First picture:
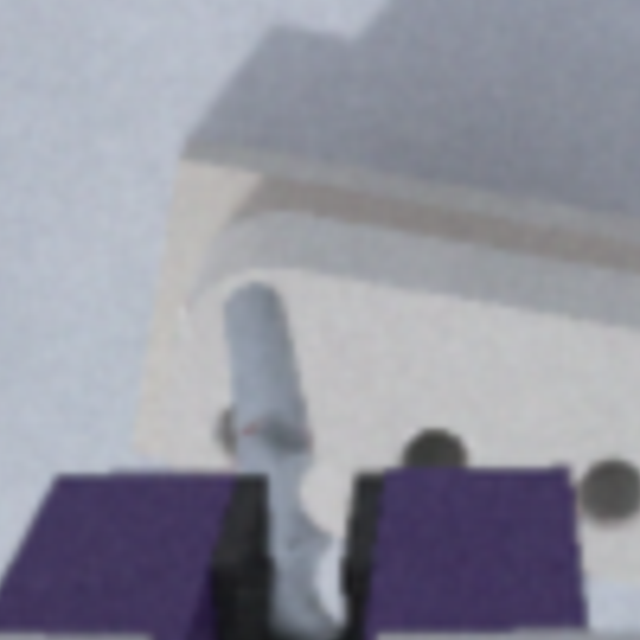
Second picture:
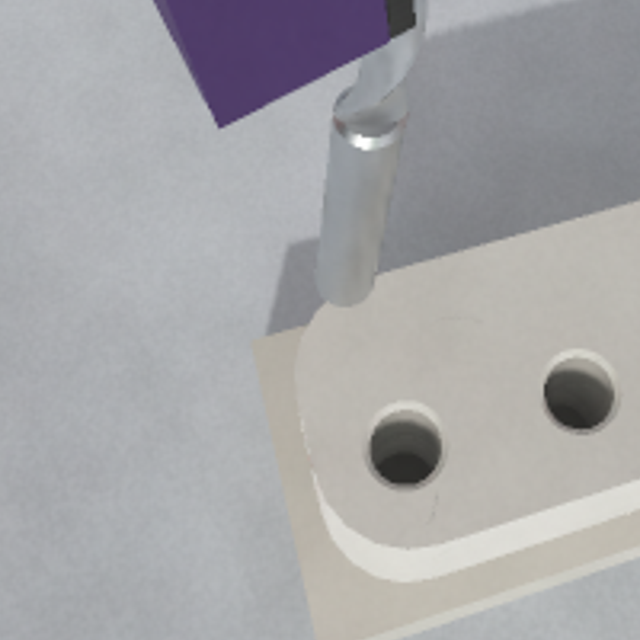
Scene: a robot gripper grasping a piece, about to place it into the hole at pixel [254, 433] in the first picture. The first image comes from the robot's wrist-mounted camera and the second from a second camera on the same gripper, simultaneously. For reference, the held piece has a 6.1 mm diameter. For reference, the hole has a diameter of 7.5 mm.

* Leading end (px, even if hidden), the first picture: [254, 311]
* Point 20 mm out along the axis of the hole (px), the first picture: [245, 510]
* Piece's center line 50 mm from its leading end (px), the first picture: [286, 516]
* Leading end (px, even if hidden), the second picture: [344, 280]
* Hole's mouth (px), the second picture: [405, 445]
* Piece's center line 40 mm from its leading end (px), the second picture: [373, 95]
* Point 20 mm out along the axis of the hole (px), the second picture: [408, 395]
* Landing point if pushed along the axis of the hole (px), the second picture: [346, 305]
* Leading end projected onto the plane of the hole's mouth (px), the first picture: [258, 286]

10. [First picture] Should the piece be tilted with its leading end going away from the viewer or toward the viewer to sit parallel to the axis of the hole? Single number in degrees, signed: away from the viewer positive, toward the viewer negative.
-1

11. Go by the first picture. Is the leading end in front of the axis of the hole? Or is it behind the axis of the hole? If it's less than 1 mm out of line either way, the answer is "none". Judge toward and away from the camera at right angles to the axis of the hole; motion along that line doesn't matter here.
In front

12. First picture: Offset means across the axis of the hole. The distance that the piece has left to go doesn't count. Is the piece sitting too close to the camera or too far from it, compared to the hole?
Too close

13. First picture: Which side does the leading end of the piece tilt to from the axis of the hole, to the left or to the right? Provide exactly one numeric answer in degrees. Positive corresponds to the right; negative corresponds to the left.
-5

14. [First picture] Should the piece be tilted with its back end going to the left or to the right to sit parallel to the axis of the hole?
Left
